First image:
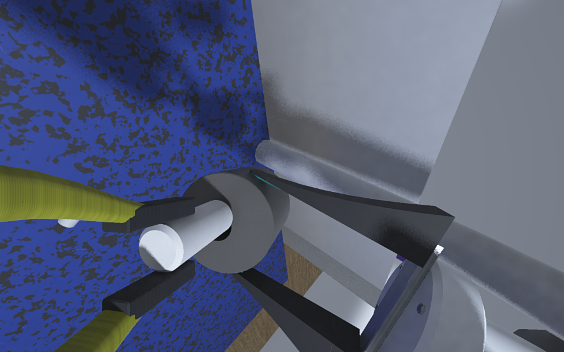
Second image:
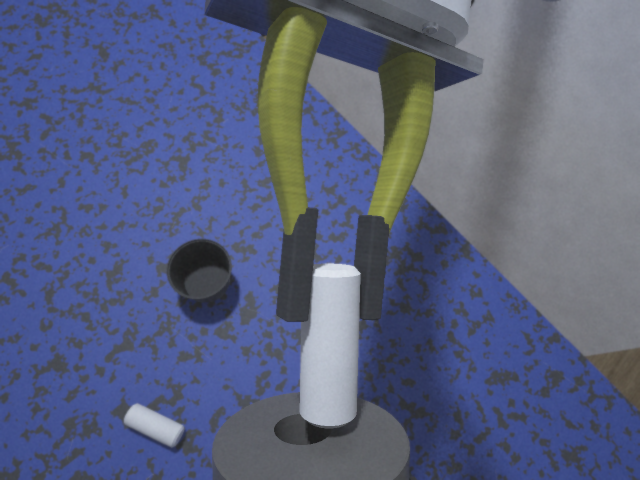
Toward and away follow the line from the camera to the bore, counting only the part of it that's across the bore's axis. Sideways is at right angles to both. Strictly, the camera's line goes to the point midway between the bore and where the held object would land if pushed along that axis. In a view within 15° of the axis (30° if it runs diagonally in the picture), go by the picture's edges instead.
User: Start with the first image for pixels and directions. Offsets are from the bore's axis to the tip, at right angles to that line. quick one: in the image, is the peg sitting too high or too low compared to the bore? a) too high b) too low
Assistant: a
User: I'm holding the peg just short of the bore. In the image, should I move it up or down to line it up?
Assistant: down
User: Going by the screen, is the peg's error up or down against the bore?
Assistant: The error is up on the screen.
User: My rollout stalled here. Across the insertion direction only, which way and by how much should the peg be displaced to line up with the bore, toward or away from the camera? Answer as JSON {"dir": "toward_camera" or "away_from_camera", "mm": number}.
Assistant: {"dir": "away_from_camera", "mm": 7.3}
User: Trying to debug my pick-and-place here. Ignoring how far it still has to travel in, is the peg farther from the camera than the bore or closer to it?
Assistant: Closer
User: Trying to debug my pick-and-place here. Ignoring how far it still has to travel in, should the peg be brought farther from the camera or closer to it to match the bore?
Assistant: Farther
